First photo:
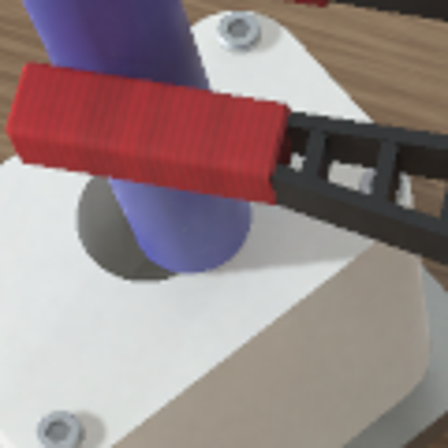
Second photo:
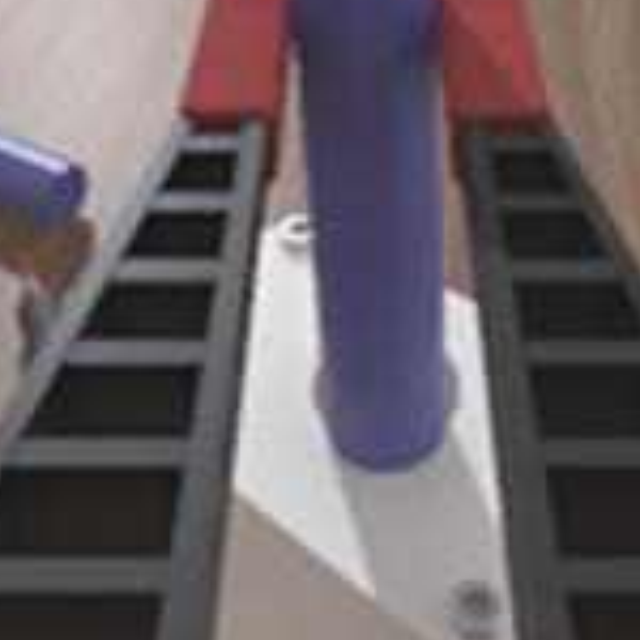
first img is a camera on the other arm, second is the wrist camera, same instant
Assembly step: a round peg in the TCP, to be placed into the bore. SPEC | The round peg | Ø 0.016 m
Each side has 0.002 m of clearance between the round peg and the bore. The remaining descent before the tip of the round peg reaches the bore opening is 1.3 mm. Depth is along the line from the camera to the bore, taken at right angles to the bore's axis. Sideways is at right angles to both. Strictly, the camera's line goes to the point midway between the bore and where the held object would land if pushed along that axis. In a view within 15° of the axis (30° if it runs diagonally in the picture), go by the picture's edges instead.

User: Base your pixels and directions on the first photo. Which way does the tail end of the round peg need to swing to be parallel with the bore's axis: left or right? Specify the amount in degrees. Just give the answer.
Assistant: Right, 1°
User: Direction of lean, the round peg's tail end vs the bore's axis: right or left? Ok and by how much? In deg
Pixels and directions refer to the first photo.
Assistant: Left, 1°
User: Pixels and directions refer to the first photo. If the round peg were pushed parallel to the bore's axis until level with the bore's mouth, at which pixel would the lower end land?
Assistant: (194, 222)
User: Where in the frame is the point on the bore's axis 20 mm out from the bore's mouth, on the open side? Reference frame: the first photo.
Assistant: (124, 150)
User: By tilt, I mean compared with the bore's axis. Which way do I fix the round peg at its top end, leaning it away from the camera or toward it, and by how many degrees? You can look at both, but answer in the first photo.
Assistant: Away from the camera, 2°
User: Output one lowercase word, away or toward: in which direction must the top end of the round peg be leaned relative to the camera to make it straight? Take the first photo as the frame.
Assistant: away
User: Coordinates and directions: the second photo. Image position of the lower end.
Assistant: (386, 418)
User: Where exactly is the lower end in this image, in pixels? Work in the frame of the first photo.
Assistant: (192, 218)
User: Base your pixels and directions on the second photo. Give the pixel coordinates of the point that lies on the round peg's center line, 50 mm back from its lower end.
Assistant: (368, 83)
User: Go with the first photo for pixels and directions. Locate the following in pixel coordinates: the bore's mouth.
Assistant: (149, 214)
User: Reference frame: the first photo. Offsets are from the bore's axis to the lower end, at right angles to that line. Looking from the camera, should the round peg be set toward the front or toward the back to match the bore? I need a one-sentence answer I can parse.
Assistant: It should be set toward the back.
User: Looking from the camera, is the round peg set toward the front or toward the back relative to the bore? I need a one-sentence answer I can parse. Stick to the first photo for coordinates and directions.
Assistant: It is set toward the front.
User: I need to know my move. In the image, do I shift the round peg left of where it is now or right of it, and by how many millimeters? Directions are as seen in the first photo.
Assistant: Left of it, 5 mm
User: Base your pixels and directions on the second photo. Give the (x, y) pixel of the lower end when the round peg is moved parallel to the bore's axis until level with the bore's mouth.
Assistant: (386, 426)
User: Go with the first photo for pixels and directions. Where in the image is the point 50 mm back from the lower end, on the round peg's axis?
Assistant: (126, 54)
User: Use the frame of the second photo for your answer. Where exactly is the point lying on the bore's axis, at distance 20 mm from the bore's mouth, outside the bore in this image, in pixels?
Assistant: (385, 266)
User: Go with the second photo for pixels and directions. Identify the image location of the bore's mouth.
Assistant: (386, 386)
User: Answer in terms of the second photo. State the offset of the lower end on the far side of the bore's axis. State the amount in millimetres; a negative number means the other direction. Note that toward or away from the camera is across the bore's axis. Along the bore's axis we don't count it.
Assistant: -6
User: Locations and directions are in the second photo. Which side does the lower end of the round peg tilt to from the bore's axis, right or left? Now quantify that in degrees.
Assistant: Right, 2°
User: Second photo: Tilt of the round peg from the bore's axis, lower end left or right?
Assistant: Right
